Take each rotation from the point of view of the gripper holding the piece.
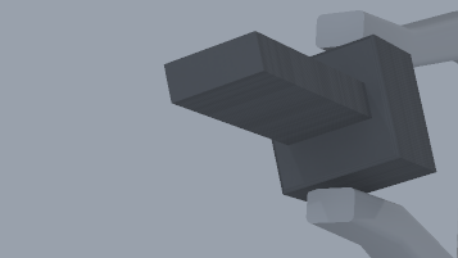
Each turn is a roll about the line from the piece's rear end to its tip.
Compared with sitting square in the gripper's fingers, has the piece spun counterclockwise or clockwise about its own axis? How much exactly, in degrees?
clockwise, 15°

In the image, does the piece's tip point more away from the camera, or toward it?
toward

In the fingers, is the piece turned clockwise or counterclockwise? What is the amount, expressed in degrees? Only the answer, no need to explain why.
clockwise, 15°
